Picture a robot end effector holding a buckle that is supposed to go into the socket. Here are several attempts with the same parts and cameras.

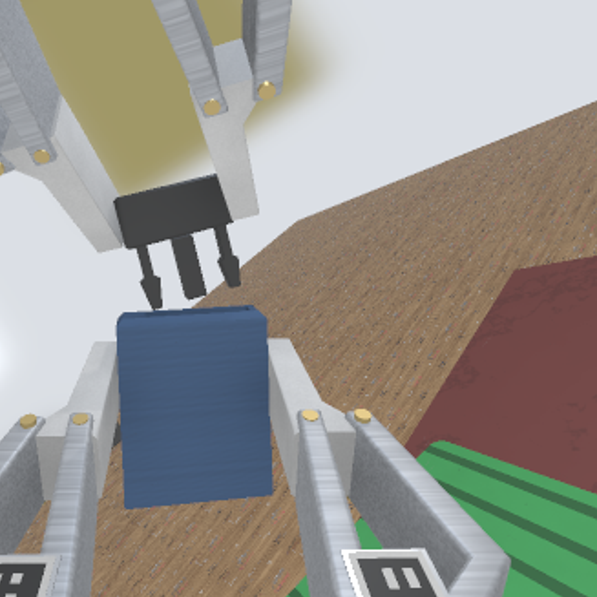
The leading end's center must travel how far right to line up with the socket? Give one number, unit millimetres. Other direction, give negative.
0.3
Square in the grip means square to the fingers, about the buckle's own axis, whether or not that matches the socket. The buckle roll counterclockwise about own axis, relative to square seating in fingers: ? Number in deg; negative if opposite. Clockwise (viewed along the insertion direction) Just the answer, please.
19
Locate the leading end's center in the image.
[196, 296]
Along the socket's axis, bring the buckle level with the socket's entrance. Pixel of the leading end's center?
[196, 311]

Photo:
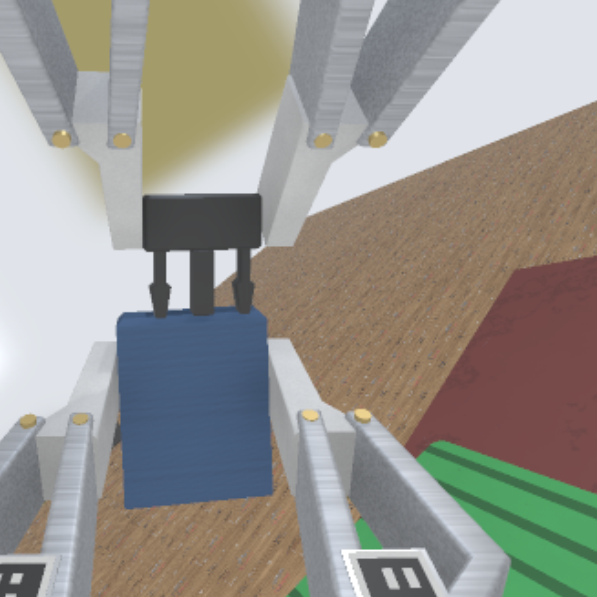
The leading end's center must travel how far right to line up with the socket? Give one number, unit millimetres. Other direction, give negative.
-1.7
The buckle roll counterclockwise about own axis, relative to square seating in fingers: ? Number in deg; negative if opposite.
4
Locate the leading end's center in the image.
[202, 313]
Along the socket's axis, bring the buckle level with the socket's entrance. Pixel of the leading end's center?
[202, 315]

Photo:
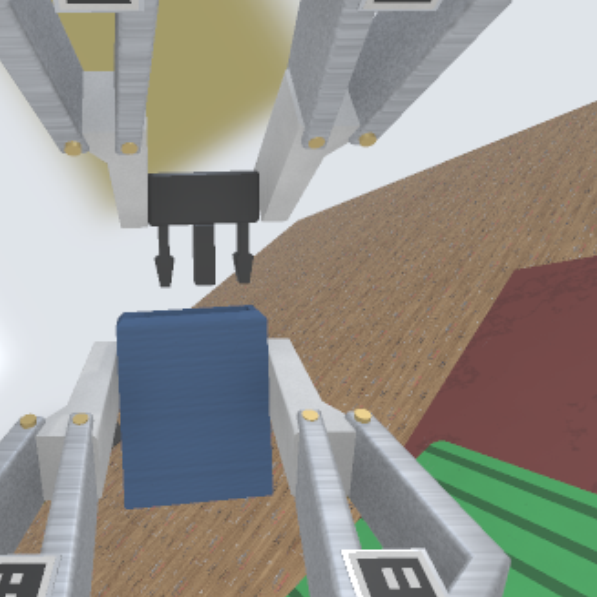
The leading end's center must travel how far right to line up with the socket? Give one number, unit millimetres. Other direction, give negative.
-3.1
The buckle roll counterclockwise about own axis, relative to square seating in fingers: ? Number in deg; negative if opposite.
0
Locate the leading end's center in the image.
[204, 283]
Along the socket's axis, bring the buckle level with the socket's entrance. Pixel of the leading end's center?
[205, 308]

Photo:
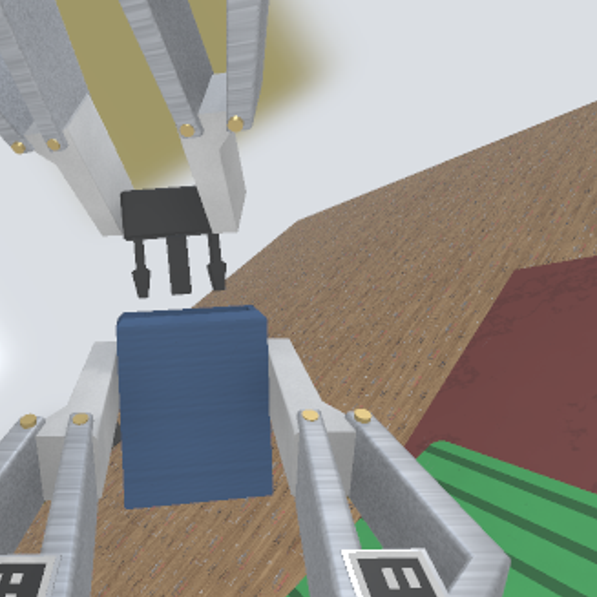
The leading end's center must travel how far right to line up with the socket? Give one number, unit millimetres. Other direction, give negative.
5.8
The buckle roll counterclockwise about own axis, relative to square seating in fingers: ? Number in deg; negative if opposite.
28
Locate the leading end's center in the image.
[181, 294]
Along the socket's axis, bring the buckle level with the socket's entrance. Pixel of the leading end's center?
[182, 306]

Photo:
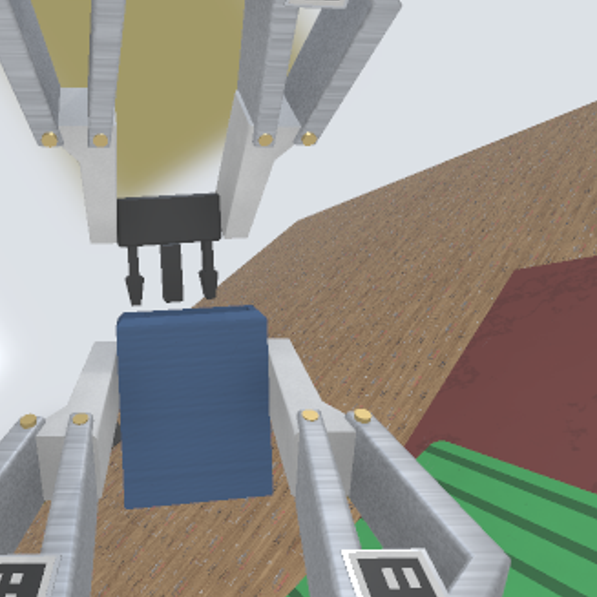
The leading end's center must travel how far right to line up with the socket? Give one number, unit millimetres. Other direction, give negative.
9.2
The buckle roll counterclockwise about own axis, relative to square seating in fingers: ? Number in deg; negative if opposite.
0
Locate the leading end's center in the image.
[173, 300]
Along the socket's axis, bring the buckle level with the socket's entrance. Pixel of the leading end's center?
[173, 304]

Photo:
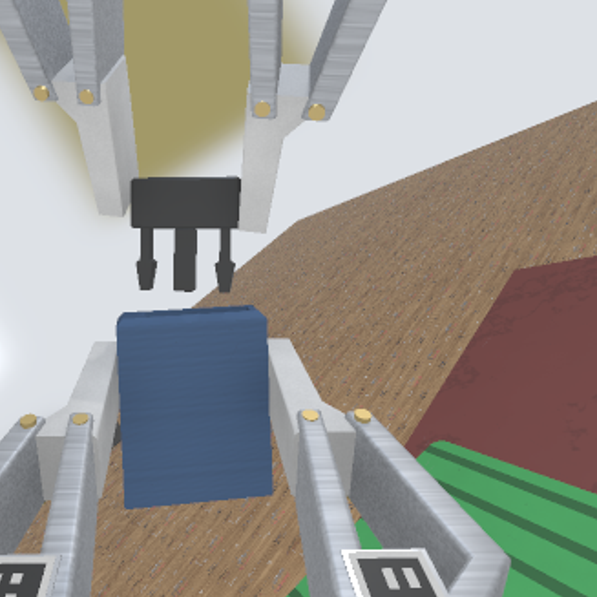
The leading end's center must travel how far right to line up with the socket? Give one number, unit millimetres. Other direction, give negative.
4.3
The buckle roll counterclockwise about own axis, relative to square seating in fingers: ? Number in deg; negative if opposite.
-1
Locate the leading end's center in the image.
[185, 290]
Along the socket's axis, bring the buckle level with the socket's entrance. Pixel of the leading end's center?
[185, 310]

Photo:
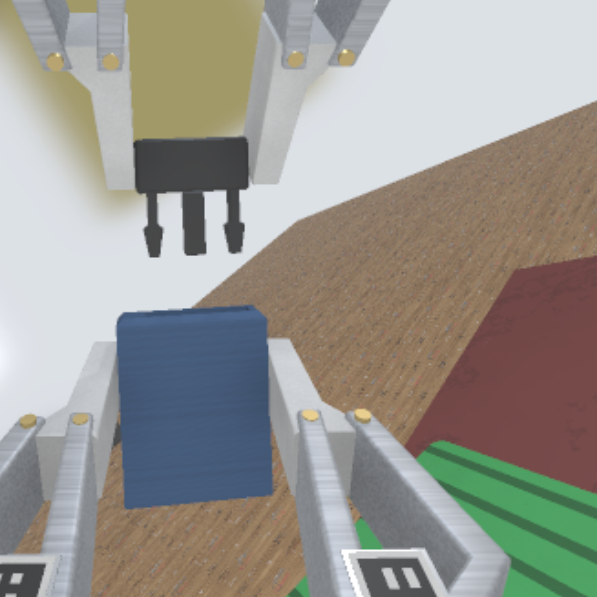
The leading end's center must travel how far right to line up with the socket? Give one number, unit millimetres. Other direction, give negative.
0.0
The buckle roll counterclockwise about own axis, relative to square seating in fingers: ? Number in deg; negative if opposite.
0
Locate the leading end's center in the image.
[195, 254]
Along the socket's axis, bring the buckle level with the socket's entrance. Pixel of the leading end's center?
[197, 311]

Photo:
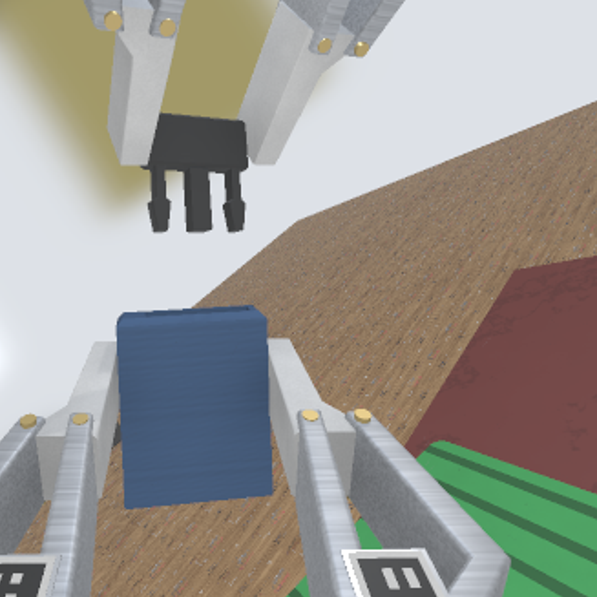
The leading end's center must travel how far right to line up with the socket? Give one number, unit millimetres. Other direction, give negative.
-1.9
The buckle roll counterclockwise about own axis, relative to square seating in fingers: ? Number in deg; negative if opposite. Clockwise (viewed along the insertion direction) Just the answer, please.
0
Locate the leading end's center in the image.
[199, 231]
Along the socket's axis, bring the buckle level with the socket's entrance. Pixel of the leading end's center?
[202, 312]
